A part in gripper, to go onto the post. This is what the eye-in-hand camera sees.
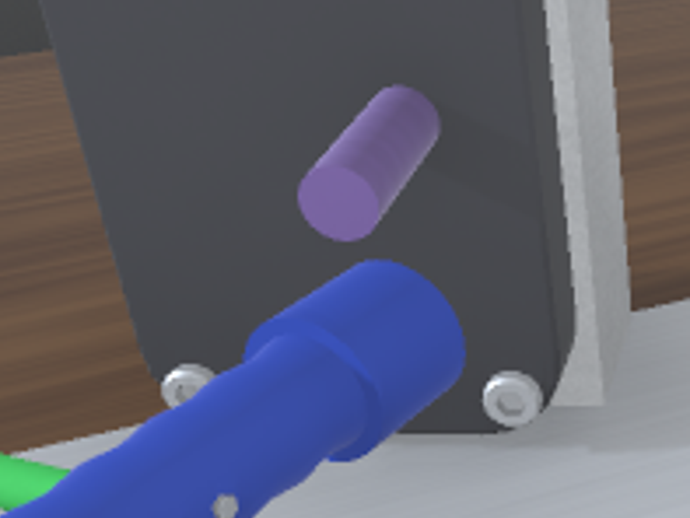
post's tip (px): (338, 203)
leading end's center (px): (401, 328)
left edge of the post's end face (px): (299, 203)
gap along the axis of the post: 8.1 mm
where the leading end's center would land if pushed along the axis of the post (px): (425, 287)
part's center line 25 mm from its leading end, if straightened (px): (308, 485)

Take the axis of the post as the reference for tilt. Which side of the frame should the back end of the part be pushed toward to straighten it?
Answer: Right

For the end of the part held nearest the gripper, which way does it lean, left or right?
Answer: left

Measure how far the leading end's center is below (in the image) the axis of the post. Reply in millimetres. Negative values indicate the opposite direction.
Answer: +8.0

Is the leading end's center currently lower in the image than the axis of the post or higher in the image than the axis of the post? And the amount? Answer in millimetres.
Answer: lower, 8.0 mm

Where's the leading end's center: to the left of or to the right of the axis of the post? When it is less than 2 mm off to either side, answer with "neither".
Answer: right

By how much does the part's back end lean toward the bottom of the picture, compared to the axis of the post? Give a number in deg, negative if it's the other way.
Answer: -1
